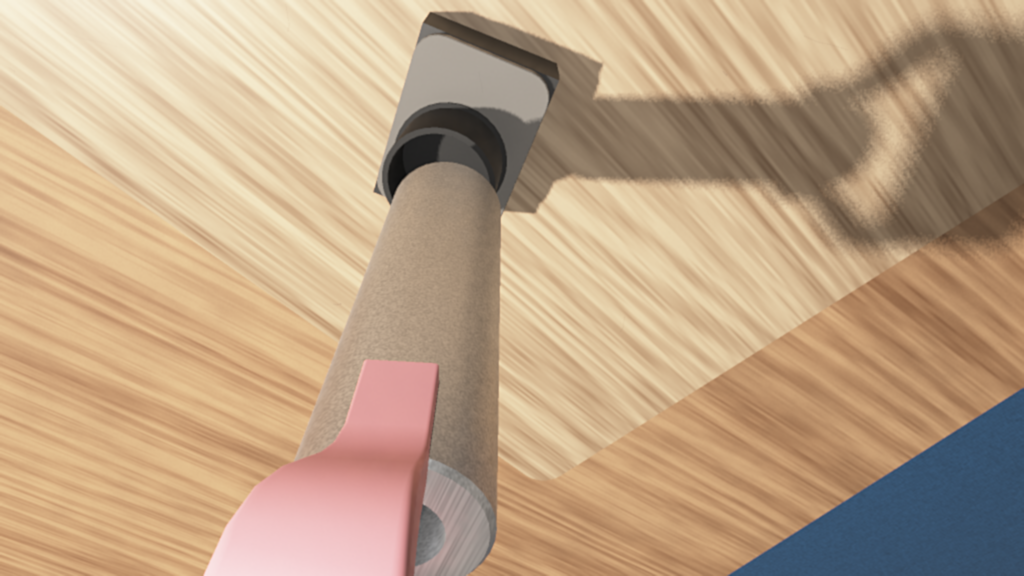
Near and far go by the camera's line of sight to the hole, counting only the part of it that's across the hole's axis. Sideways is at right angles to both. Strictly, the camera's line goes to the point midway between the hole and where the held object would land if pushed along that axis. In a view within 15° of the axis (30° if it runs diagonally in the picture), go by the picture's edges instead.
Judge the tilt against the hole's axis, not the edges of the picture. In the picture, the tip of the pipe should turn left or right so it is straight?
right
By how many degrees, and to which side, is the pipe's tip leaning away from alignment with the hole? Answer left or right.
5 degrees, left
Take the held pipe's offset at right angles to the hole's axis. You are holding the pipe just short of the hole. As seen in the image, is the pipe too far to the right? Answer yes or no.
Yes
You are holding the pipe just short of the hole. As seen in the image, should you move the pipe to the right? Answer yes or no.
No
